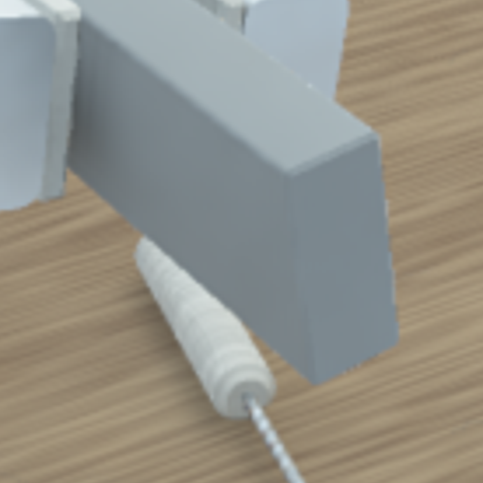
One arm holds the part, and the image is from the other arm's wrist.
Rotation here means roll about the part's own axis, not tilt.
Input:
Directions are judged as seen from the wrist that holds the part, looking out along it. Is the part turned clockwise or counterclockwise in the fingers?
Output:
clockwise
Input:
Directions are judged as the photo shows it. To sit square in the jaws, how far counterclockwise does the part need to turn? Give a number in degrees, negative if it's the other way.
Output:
-17
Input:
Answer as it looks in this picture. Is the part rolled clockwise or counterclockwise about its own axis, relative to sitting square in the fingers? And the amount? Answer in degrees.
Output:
17° counterclockwise
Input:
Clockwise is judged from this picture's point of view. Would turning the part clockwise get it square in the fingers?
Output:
yes
